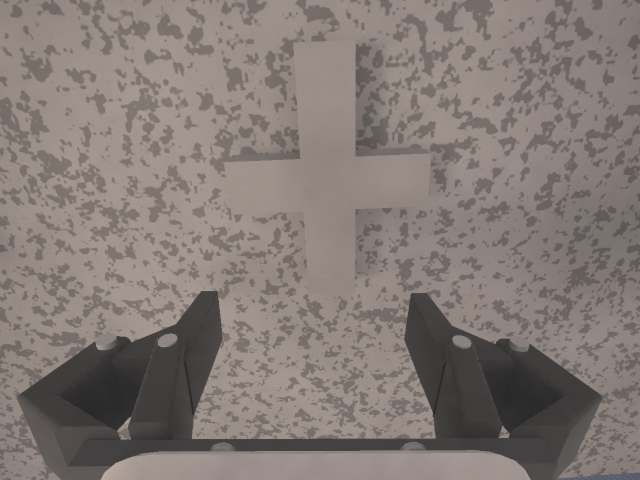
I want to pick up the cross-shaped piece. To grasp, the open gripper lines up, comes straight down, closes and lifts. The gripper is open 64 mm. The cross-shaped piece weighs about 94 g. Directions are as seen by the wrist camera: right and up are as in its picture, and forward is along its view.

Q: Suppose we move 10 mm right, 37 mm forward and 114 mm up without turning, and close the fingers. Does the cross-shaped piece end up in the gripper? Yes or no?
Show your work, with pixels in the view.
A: Open fingertips: (267, 43) and (409, 47)
Their height above the table: 9 mm
Way in: clear.
The fingers overlap it by 11 mm from their tips.
Width at the pads: 25 mm
Once gripped, the pads press on it head-on.
Weight: about 94 g
Center of mass: (327, 180), 59 mm horizontally from the middle of where it's gripped
The pads can hold that.
Answer: Yes

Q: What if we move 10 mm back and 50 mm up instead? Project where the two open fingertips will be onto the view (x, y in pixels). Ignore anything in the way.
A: (211, 163) and (415, 167)

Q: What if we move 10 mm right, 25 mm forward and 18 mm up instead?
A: (261, 258) and (415, 260)

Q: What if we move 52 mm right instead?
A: (374, 316) and (559, 317)

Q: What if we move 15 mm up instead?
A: (220, 273) and (407, 275)

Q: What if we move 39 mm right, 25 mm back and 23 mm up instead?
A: (341, 251) and (576, 254)

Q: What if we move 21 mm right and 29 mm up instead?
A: (281, 230) and (467, 233)

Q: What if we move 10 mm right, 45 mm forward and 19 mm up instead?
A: (269, 254) and (403, 255)

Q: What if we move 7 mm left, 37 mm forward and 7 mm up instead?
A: (229, 281) and (371, 283)
